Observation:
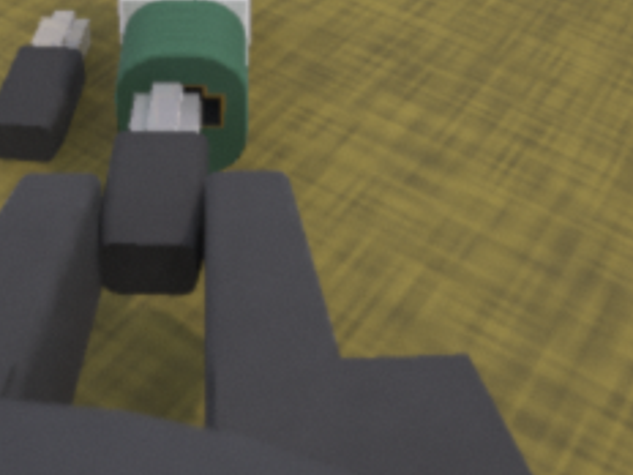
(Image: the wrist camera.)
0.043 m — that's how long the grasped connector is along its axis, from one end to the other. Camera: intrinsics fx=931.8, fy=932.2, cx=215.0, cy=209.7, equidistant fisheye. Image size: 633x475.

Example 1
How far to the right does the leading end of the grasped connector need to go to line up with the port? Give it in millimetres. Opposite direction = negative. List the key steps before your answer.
Leading end at (168, 108), port at (189, 110)
Gap along the axis ≈ 4.2 mm
Pushed straight in, it lands at (169, 94)
Its miss has a component of 21.2 px to the left
Scale that way ≈ 5.33 px/mm
Offset = 21.2 / 5.33 = 4.0 mm
Final answer: 4.0
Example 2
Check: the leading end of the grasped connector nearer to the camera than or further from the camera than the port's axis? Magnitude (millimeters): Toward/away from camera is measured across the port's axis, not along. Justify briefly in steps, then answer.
Leading end at (168, 108), port at (189, 110)
Gap along the axis ≈ 4.2 mm
Pushed straight in, it lands at (169, 94)
Its miss has a component of 15.3 px nearer to the camera
Scale that way ≈ 4.15 px/mm
Offset = 15.3 / 4.15 = 3.7 mm
Final answer: Nearer, 3.7 mm
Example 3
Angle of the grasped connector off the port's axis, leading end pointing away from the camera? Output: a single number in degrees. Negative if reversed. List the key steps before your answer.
If it were straight, the grasped connector would be seen about 39° from end-on
It's seen about 34° from end-on
Its rear end leans 39 - 34 = 5° nearer to the camera, so its leading end points further from the camera
Final answer: 5
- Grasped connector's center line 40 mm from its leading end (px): (149, 256)
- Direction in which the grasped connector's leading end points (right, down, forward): [0.03, -0.64, 0.77]
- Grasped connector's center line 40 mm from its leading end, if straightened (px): (156, 275)
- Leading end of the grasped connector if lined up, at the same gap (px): (188, 125)
